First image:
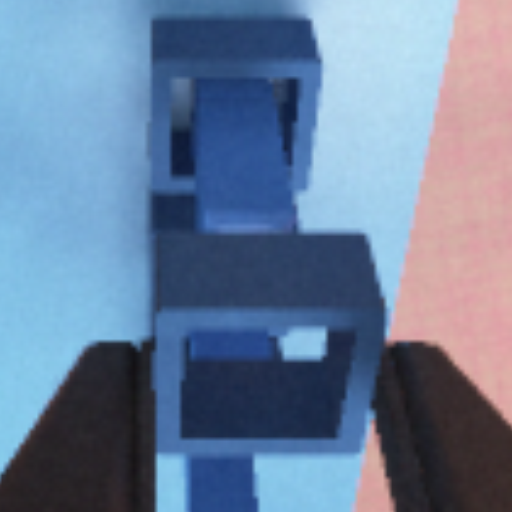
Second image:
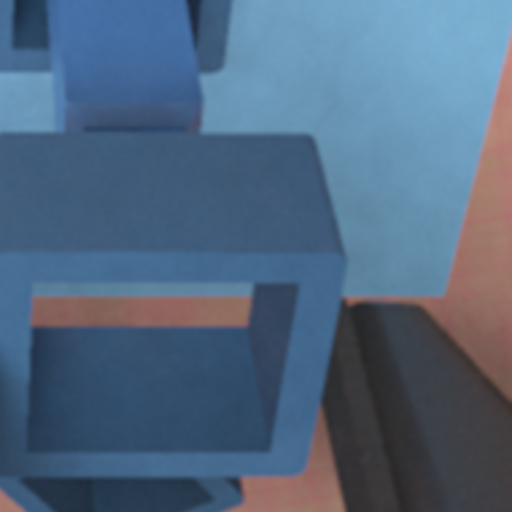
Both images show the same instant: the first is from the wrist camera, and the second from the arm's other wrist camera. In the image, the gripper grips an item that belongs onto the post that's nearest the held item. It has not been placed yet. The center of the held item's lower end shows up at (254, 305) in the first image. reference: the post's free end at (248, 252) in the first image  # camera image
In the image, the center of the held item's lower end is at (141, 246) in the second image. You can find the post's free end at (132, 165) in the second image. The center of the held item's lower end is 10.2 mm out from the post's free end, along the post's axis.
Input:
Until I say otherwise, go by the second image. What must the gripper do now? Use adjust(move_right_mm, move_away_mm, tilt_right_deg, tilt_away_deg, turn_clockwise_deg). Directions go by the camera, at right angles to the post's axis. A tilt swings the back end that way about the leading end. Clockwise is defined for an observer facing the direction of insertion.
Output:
adjust(0.0, 0.0, 0, 0, 0)
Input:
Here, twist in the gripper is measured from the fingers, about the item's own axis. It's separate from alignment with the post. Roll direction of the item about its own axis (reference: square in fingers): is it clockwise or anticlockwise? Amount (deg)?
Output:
0 degrees
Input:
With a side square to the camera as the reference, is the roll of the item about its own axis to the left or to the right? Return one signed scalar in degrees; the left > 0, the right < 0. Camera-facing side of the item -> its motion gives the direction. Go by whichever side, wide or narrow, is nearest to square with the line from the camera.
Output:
-9
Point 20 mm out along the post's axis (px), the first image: (261, 363)
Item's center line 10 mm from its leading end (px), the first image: (261, 364)
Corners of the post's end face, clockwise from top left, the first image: (216, 227), (284, 227), (278, 276), (213, 276)
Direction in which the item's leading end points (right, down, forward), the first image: [0.00, -0.58, 0.82]
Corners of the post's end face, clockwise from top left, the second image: (83, 126), (187, 126), (179, 202), (78, 201)
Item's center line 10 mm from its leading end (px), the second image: (152, 336)
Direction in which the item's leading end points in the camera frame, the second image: [0.00, -0.58, 0.82]
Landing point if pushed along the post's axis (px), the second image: (132, 165)
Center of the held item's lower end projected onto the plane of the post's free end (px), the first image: (248, 252)
